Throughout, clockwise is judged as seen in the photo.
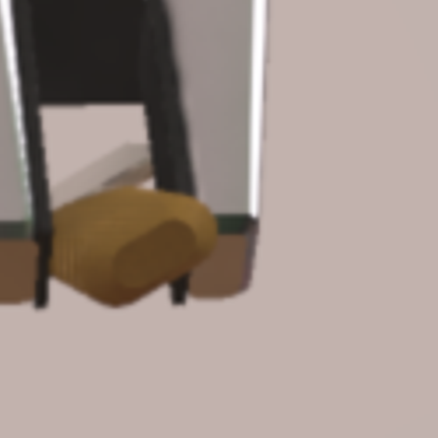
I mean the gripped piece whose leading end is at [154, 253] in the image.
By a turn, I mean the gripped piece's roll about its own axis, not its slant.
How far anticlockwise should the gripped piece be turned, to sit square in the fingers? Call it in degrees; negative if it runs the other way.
-30
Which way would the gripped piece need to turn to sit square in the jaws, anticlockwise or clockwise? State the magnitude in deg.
Clockwise, 30°
